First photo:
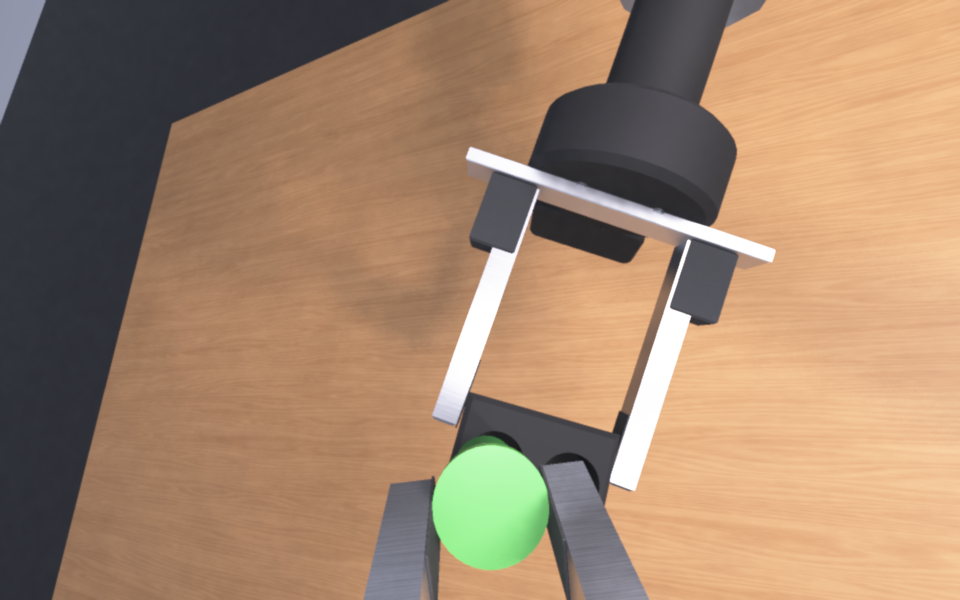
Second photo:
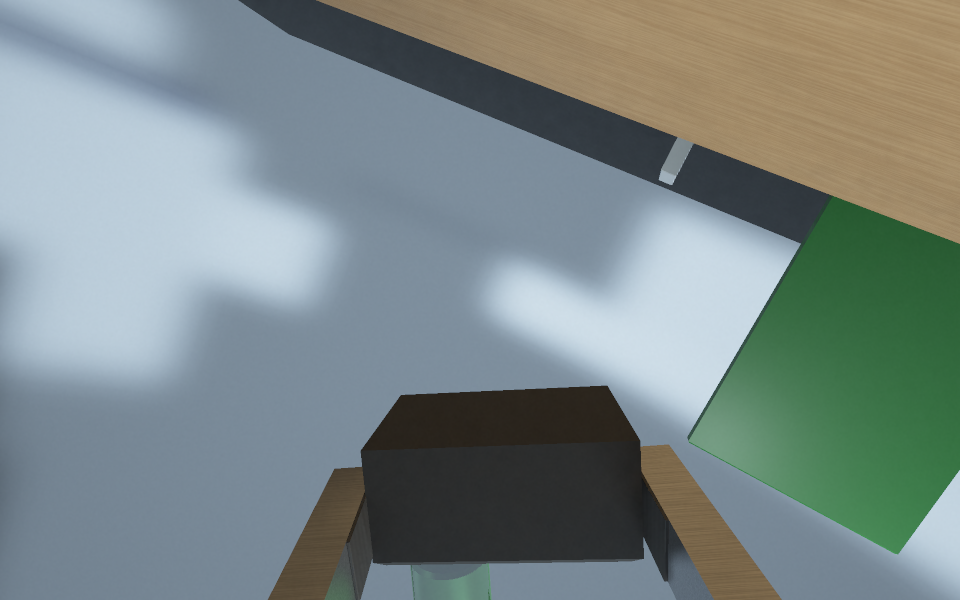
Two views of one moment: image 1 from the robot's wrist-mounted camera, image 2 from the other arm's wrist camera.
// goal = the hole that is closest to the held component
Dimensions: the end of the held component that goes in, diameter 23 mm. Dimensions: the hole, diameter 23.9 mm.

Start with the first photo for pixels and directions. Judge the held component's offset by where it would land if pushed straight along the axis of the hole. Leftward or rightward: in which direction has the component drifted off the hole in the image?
Leftward
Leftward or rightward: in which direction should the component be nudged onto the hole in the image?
Rightward
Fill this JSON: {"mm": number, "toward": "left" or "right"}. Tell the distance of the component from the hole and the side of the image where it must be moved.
{"mm": 3.6, "toward": "right"}
